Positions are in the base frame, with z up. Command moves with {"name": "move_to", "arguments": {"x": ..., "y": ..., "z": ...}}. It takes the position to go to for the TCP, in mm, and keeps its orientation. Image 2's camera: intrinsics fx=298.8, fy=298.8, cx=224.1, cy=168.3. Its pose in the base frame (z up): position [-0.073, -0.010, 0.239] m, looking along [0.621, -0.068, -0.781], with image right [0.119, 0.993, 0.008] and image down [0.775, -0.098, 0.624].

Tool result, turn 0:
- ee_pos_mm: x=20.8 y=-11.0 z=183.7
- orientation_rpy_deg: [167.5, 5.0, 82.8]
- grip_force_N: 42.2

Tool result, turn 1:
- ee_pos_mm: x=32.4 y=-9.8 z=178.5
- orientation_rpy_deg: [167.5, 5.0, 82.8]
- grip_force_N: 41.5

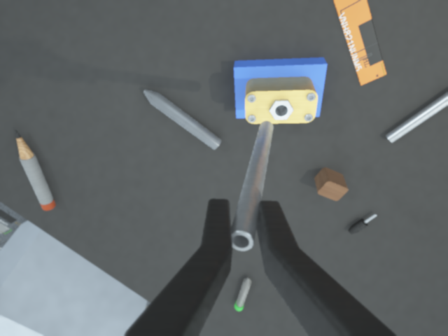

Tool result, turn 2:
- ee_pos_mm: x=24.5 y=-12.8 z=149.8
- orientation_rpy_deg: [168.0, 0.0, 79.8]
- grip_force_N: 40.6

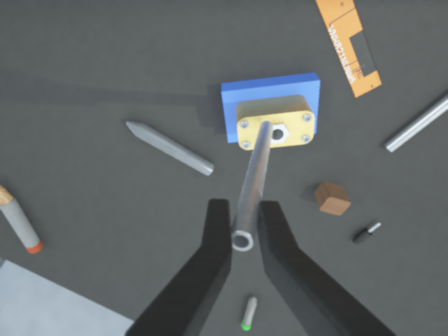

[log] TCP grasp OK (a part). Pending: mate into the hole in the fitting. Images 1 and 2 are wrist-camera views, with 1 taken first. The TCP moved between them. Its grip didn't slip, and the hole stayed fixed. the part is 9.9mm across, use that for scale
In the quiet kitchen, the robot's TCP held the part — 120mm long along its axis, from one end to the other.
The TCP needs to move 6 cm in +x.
{"name": "move_to", "arguments": {"x": 84.5, "y": -12.8, "z": 149.8}}

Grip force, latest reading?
40.6 N

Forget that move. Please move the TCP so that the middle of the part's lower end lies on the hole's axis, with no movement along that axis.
{"name": "move_to", "arguments": {"x": 35.1, "y": -4.5, "z": 149.8}}

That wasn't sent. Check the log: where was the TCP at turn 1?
x=32.4 y=-9.8 z=178.5
